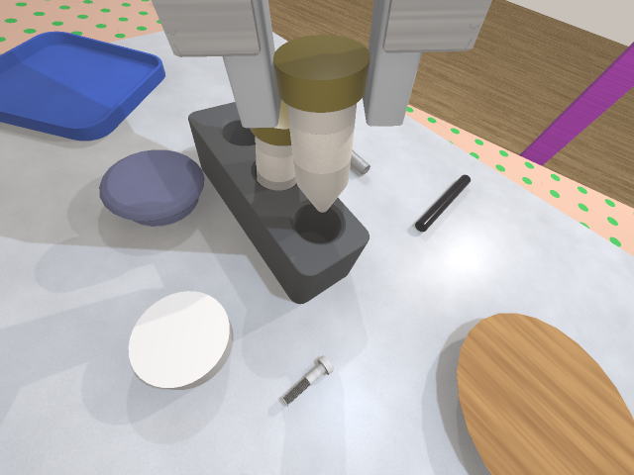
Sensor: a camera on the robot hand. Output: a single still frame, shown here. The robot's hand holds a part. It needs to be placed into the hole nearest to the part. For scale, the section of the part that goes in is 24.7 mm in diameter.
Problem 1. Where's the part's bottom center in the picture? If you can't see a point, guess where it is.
(322, 207)
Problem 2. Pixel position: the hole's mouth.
(318, 220)
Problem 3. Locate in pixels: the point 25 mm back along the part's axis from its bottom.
(322, 173)
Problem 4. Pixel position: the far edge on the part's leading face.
(323, 203)
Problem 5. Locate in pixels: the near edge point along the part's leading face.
(321, 212)
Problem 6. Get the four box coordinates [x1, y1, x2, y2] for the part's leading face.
[316, 203, 328, 212]
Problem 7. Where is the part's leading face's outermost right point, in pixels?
(328, 208)
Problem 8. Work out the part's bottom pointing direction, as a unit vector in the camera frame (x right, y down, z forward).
[0.02, 0.54, 0.84]
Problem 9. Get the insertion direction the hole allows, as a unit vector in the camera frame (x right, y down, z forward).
[-0.16, 0.52, 0.84]
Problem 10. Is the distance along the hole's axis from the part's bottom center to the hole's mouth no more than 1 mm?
No
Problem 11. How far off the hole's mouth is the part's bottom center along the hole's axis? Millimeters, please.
7.6 mm
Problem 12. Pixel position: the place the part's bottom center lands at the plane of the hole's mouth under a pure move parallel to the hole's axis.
(320, 216)
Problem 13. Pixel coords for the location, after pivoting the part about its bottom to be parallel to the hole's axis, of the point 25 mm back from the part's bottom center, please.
(331, 174)
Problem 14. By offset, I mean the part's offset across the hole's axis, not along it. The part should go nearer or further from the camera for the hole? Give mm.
Nearer, 3.4 mm.
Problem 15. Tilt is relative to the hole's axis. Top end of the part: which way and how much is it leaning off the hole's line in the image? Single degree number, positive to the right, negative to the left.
-10°
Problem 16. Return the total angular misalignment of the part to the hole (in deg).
10
